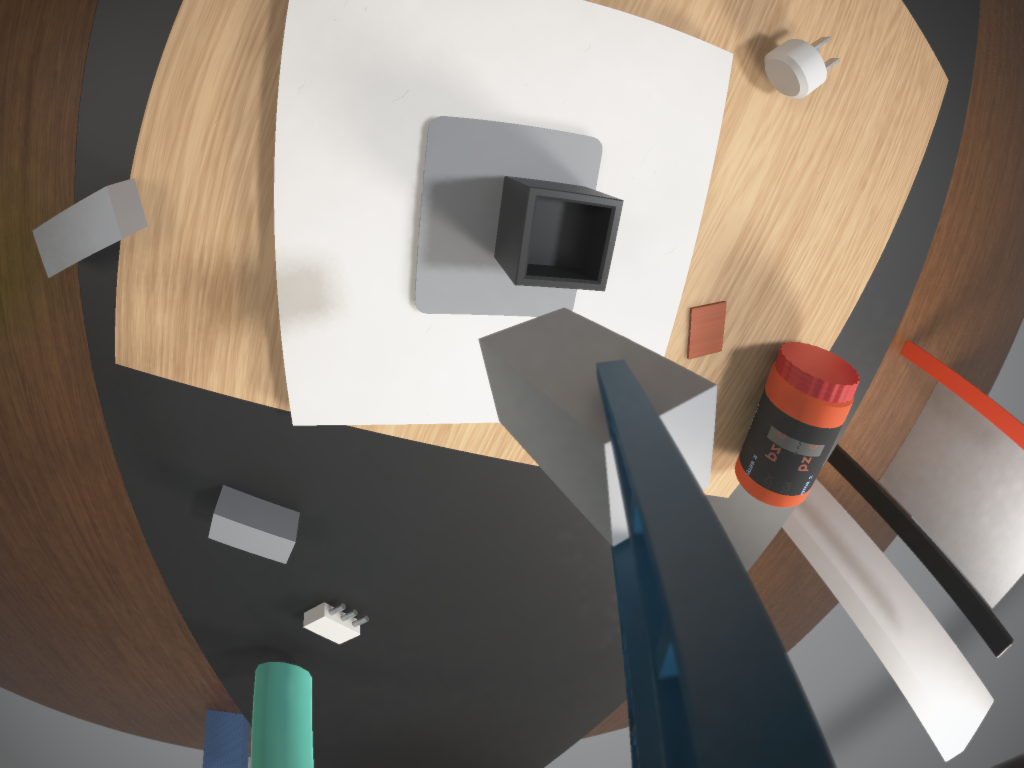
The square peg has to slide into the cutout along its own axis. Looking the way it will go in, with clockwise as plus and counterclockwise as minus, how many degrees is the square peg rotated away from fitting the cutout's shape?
-18°

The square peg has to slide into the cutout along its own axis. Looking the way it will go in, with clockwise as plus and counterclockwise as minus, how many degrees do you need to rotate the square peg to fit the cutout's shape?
+18°

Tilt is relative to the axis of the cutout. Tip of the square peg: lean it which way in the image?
Right

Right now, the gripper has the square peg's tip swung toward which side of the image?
Left

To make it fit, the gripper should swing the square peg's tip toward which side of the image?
Right

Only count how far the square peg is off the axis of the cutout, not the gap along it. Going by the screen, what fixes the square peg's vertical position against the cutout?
Bring it higher

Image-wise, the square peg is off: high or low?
Low

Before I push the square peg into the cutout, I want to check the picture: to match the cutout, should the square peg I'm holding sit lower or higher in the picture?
higher

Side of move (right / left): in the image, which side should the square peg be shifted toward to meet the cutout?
Right

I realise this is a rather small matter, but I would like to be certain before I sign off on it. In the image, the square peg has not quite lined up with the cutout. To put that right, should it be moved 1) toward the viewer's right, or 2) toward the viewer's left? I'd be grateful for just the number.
1

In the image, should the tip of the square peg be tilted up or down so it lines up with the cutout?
up
